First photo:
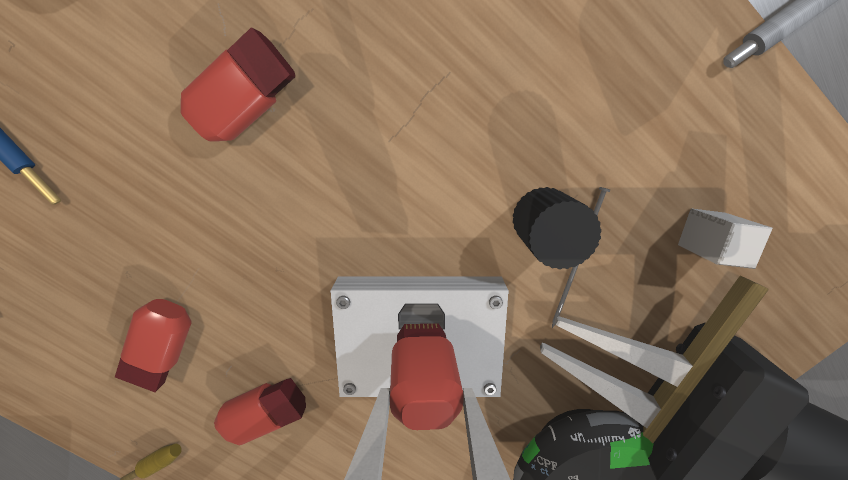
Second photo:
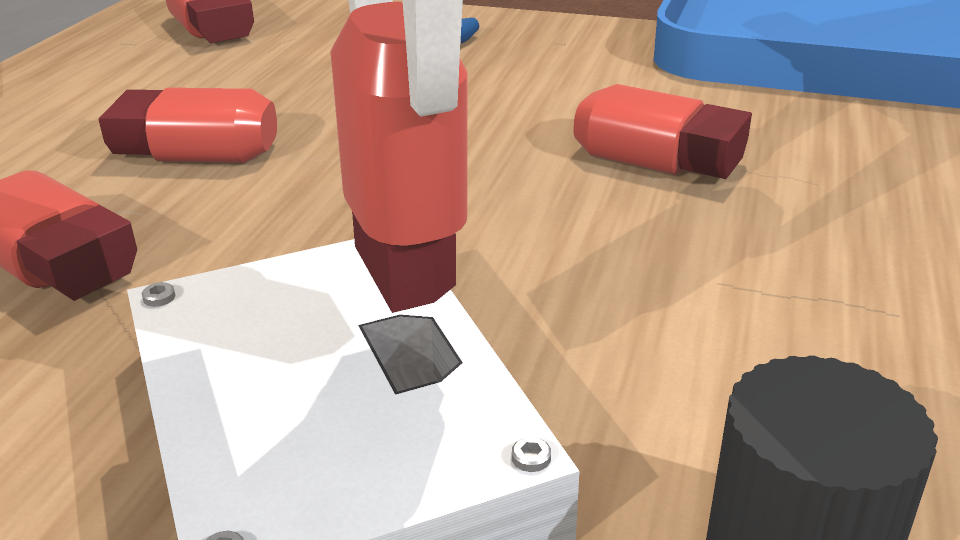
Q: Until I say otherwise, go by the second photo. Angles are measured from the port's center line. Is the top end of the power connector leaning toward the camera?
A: Yes
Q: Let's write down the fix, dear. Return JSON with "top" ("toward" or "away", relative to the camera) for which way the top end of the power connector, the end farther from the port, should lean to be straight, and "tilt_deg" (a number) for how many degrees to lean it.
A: {"top": "away", "tilt_deg": 3}
